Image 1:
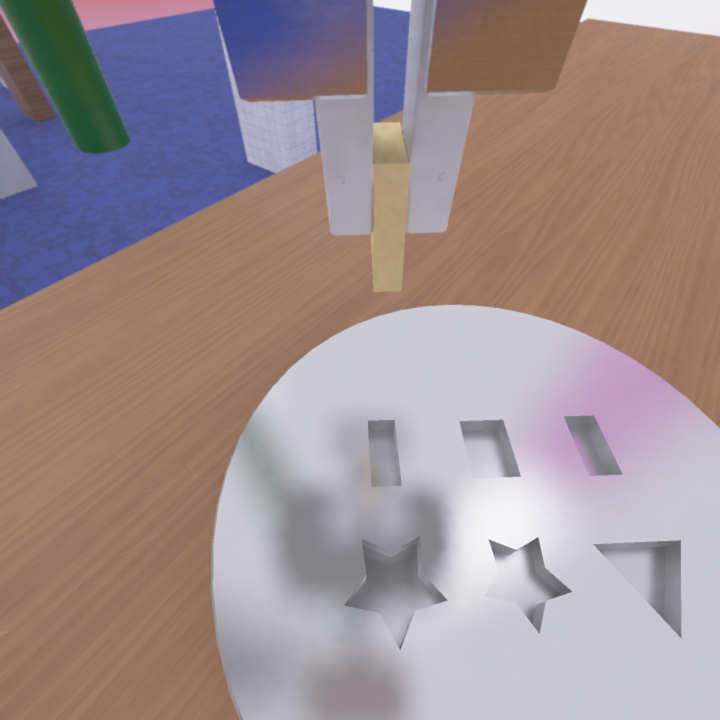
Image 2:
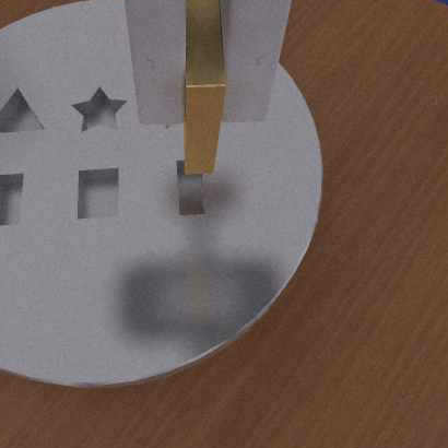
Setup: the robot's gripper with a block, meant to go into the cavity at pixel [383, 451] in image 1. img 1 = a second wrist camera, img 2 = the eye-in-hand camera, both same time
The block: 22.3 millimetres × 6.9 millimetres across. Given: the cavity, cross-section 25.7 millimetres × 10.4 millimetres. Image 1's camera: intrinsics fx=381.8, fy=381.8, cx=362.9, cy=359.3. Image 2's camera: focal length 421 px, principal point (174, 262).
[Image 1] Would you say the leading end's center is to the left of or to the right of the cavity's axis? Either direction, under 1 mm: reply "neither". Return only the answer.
Left

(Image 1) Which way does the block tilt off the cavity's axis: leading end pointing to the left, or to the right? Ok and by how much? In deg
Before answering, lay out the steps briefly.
Leading end at (385, 265)
30 mm back along its center line: (388, 143)
If it were straight, that would be at (393, 145)
The difference has a component of 5.3 px to the left
At about 4.84 px/mm, that's 5.3 / 4.84 = 1.1 mm
Its top leans asin(1.1 / 30) = 2° that way, so its leading end points to the right
Answer: 2° right

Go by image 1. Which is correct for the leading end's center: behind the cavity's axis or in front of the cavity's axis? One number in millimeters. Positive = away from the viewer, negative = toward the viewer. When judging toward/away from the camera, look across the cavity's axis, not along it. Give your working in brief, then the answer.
Image 1: leading end at (385, 265), cavity at (383, 451)
Image 2: leading end at (197, 134), cavity at (190, 186)
Let g be the gap along the axis, d the offset away from image 1's camera, and s the offset to the right in image 1
s ≈ -4.5 mm
In image 1 it looks 47.9 mm out along the axis: 0.44 g + 0.9 d + 0.03 s = 47.9
In image 2 it looks 12.7 mm out along the axis: 0.49 g - 0.86 d + 0.09 s = 12.7
Solving: g = 64.8 mm, d = 21.7 mm
Answer: 21.7

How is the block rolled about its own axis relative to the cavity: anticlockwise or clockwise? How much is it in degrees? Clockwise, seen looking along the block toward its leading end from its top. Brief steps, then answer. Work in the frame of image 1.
Across its leading end, its midline runs from (372, 265) to (398, 265)
Matched to the cavity, that would run from (372, 266) to (398, 264)
So it's rolled about 2° clockwise
Answer: 2° clockwise

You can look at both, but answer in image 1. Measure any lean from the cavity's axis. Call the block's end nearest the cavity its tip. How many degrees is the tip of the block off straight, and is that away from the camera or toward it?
2°, toward the camera

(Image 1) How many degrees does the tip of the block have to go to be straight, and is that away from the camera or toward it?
2°, away from the camera
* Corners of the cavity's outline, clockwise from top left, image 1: (367, 420), (394, 419), (401, 485), (371, 486)
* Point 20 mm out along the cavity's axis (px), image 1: (387, 423)
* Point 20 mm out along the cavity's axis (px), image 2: (189, 159)
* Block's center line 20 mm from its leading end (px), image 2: (200, 77)
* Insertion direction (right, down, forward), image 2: [0.05, 0.33, 0.94]
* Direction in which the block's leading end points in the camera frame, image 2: [0.02, 0.30, 0.95]
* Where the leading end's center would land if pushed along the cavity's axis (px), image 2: (197, 235)
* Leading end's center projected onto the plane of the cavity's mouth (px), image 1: (376, 399)
